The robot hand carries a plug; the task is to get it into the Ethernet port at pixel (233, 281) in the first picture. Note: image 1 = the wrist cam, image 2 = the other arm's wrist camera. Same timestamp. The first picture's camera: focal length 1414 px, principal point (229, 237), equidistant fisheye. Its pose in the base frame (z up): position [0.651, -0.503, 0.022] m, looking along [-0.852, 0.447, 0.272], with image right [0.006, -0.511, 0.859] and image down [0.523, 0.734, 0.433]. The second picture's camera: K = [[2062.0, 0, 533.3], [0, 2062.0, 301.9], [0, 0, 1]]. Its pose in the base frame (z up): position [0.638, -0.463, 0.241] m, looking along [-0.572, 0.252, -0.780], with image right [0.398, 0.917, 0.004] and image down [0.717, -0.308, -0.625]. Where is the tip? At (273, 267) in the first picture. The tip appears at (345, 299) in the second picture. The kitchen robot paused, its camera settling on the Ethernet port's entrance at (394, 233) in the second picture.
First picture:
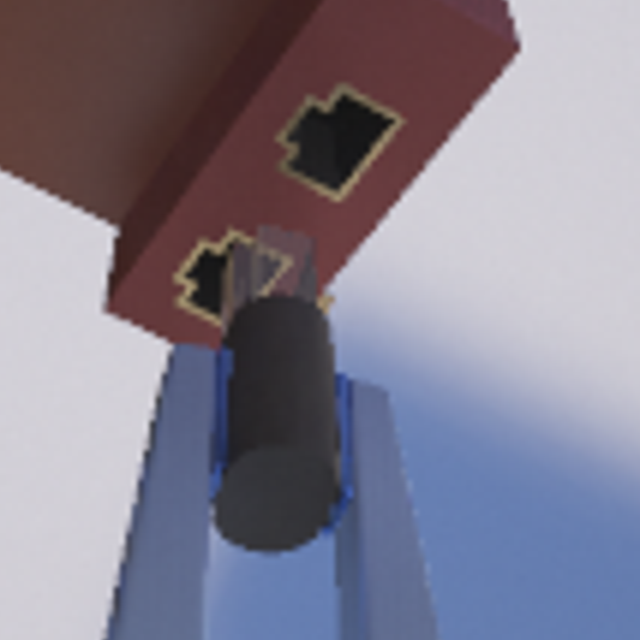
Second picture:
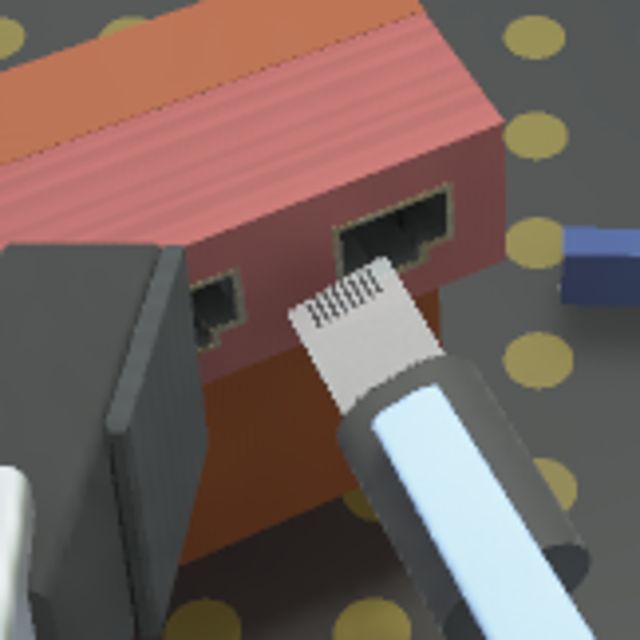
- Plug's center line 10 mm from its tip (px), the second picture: (385, 368)

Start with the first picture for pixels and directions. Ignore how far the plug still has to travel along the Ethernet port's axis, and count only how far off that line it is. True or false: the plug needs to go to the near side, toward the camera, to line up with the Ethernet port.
False

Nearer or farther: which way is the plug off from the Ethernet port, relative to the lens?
Nearer
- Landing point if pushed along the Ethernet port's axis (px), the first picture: (274, 238)
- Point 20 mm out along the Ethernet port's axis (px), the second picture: (481, 365)

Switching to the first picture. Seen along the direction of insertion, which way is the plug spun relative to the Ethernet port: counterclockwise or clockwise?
It's spun counterclockwise.

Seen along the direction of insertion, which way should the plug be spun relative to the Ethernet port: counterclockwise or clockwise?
It should be spun clockwise.
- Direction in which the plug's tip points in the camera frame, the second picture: [-0.45, -0.69, 0.56]

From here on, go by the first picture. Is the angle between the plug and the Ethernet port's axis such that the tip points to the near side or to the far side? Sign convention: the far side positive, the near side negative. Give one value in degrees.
1.2

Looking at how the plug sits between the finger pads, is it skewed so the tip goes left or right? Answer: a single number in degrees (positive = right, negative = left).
0.0
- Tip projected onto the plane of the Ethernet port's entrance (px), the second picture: (320, 258)
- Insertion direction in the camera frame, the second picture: [-0.48, -0.69, 0.55]
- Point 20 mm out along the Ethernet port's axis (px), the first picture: (227, 386)

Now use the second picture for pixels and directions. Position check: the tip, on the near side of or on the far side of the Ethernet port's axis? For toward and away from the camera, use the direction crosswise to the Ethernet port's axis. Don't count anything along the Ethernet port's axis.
Near side

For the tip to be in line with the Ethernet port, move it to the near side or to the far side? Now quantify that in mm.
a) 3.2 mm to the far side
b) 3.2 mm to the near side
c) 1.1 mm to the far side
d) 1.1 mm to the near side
a
